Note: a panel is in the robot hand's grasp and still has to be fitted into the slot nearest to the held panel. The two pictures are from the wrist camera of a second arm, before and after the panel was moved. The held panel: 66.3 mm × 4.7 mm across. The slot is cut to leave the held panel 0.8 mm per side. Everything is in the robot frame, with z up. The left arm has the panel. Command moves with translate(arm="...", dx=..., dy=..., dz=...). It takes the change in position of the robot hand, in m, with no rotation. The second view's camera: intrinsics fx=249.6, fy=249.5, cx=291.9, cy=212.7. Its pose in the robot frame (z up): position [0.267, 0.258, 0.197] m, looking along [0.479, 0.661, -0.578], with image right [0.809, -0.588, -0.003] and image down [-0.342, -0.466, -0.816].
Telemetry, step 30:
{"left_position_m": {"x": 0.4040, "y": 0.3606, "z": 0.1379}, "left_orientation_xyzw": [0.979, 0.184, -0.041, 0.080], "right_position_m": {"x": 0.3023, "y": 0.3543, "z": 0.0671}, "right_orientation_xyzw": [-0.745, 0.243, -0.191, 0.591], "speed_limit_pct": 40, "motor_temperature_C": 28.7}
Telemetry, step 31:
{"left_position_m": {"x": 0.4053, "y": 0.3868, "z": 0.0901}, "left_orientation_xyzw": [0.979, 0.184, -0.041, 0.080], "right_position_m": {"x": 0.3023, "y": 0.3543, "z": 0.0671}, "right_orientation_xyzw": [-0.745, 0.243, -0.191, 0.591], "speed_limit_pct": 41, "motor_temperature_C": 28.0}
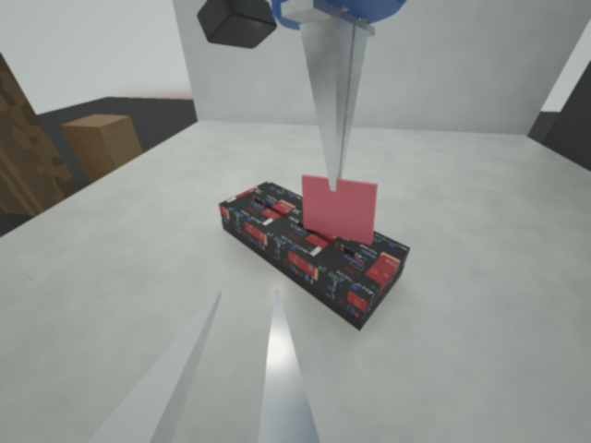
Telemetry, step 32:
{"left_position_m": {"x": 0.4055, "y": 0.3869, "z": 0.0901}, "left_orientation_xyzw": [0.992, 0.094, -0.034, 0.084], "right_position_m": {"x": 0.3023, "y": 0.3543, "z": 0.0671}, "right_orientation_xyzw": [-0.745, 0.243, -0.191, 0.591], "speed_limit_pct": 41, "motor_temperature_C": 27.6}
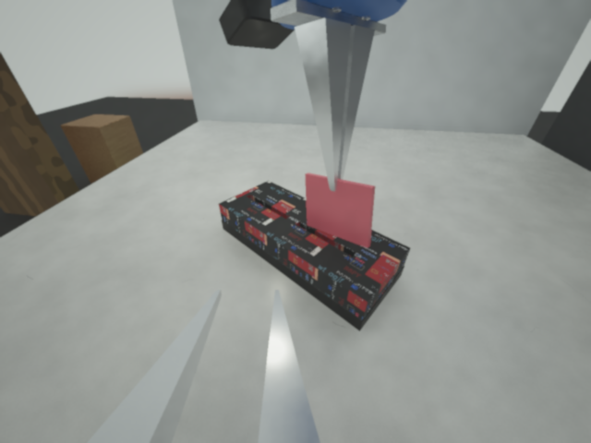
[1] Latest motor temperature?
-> 27.6 C
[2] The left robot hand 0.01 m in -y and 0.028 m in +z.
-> translate(arm="left", dx=0.0000, dy=-0.0100, dz=0.0280)
